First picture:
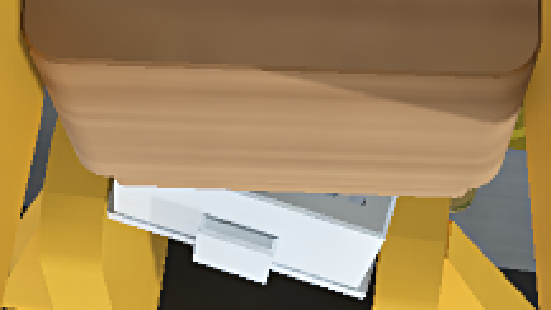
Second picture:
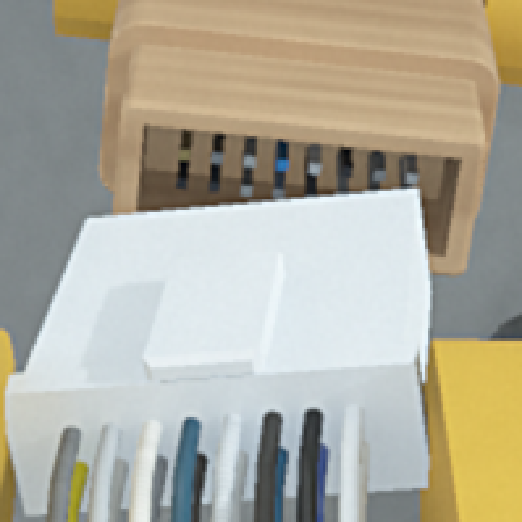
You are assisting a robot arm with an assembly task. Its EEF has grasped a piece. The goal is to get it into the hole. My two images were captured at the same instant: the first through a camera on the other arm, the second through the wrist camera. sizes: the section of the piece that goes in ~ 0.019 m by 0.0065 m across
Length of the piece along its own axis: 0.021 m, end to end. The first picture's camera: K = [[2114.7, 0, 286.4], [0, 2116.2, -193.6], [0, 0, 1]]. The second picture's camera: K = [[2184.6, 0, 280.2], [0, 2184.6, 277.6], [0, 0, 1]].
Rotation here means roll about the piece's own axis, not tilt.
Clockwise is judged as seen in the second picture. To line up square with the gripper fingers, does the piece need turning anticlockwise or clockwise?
Clockwise

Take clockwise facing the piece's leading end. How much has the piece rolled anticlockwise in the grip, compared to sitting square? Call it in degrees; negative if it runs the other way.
-9
